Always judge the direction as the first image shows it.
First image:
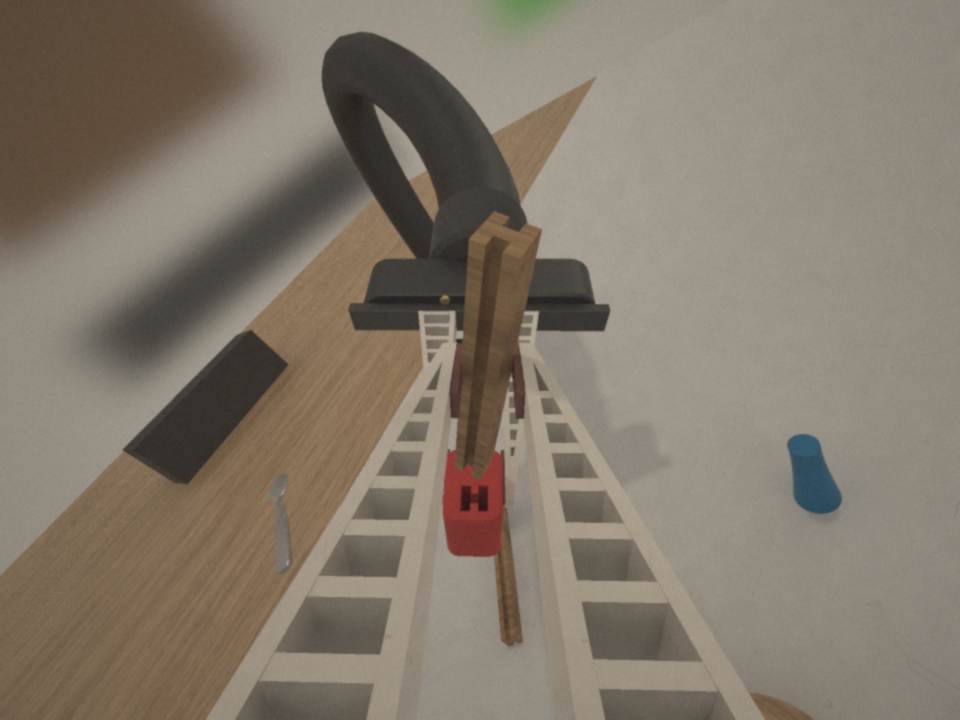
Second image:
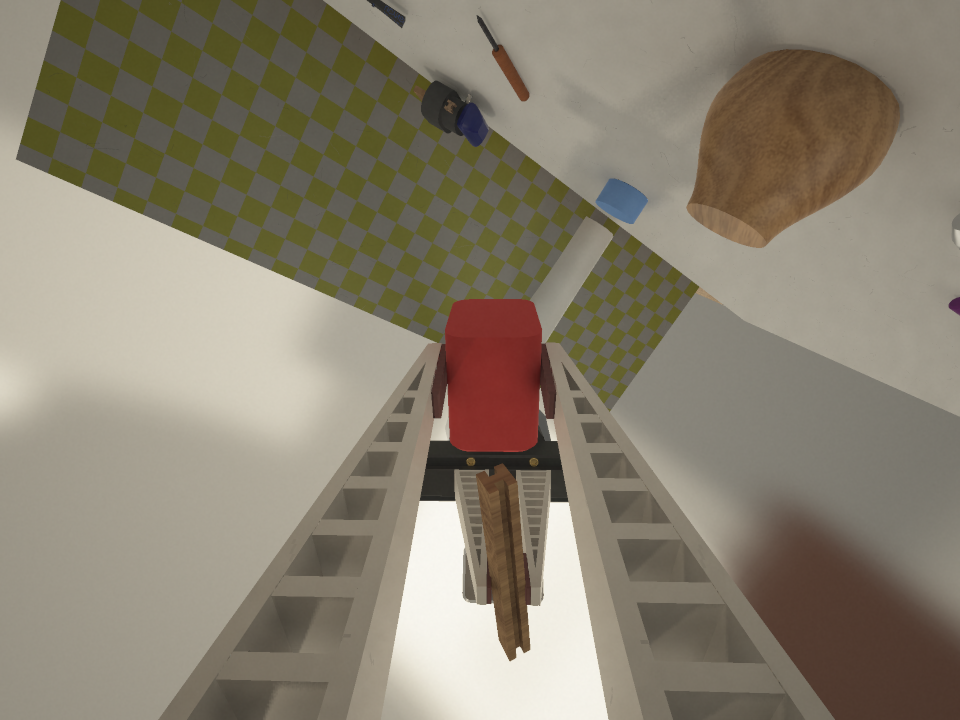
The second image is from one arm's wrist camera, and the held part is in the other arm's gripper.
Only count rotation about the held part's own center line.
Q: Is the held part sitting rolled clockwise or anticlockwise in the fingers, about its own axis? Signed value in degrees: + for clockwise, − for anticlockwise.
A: 26.9
